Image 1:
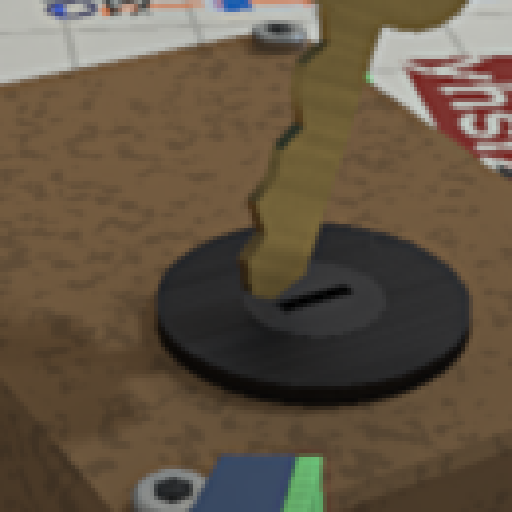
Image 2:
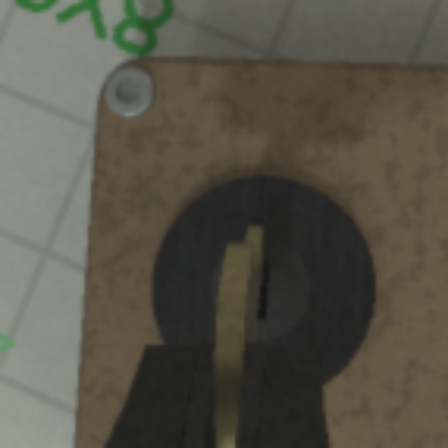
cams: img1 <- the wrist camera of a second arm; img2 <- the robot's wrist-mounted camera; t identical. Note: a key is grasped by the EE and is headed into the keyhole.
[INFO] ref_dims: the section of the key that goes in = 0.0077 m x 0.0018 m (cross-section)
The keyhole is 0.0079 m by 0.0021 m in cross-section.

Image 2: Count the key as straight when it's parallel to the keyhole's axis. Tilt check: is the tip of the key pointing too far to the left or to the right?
left
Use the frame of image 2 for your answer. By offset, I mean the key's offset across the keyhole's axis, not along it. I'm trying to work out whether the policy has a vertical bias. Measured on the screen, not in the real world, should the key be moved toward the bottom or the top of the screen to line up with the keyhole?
Bottom
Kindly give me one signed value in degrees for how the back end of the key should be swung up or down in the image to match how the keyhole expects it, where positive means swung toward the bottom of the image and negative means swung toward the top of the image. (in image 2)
-26.4°
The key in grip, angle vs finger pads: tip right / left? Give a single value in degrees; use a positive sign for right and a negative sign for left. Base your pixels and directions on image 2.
0.0
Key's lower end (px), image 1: [257, 295]
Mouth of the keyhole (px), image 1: [314, 298]
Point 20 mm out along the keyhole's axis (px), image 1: [322, 111]
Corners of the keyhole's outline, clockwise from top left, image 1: [273, 303], [344, 283], [355, 293], [284, 313]
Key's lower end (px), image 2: [256, 237]
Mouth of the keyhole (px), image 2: [260, 289]
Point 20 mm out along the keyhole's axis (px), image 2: [221, 281]
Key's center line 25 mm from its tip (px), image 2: [245, 317]
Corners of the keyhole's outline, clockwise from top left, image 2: [255, 259], [270, 259], [266, 319], [251, 318]
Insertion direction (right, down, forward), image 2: [0.19, 0.04, 0.98]
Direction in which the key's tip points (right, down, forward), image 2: [0.00, -0.41, 0.91]
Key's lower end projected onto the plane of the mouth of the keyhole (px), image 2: [260, 239]
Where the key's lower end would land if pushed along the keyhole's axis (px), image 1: [256, 318]
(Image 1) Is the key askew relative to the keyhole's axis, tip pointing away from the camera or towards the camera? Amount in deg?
23.9° towards
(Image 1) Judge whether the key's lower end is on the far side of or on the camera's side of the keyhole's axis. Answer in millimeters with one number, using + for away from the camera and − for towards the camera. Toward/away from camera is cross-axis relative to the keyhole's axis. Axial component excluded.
-3.8
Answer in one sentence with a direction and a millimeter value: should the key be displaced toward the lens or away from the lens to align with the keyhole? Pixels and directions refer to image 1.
It should be displaced 3.8 mm away from the lens.
